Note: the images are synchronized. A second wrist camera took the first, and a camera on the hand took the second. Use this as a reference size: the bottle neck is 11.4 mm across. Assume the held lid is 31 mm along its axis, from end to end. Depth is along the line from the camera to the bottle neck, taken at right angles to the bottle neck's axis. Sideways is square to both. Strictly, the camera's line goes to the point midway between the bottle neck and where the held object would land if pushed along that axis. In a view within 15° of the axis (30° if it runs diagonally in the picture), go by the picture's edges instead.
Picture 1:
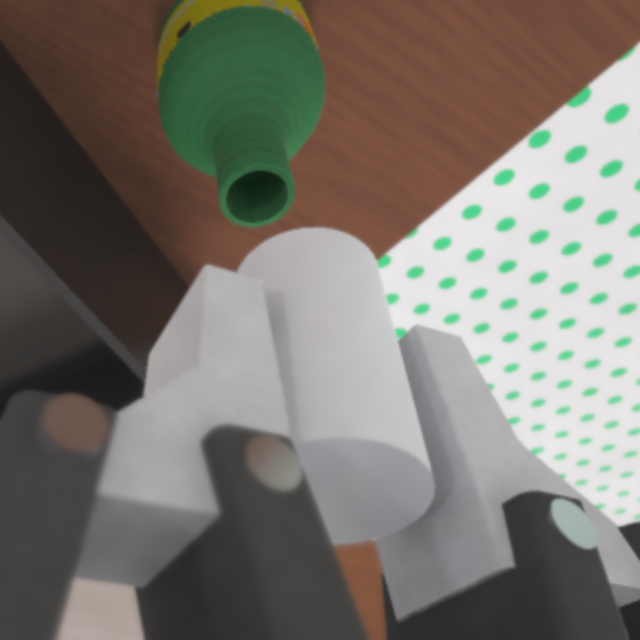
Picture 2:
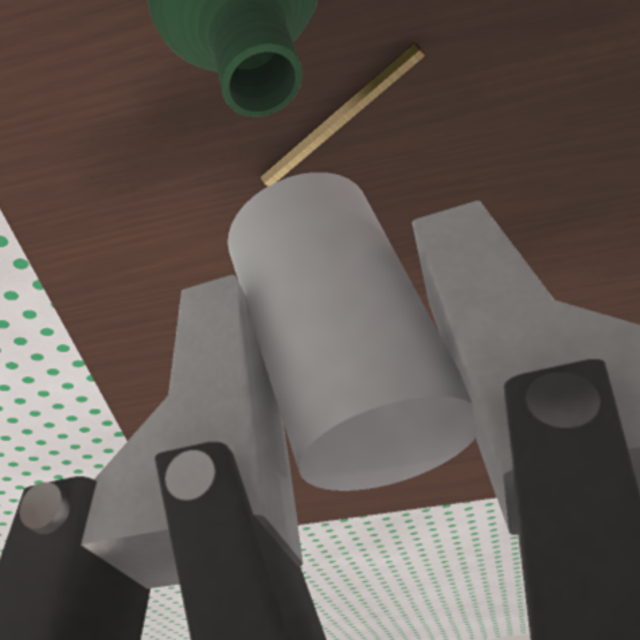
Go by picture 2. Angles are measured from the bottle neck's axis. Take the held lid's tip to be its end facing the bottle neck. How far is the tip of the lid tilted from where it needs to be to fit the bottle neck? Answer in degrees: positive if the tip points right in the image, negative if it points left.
-5°
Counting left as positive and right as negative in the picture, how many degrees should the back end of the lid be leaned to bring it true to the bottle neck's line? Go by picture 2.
5°
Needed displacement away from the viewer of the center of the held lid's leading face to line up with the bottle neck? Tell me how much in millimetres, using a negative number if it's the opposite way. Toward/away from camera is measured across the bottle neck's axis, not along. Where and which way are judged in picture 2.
-4.9
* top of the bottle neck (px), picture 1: (256, 197)
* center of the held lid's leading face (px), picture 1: (304, 286)
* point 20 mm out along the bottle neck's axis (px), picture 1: (271, 286)
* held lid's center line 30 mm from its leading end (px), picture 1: (331, 488)
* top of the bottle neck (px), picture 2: (262, 82)
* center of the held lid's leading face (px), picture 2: (296, 228)
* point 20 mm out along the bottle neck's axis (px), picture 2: (288, 173)
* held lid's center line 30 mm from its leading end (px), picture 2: (385, 439)
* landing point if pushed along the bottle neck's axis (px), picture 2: (264, 113)
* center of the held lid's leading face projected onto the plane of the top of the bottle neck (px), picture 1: (280, 173)
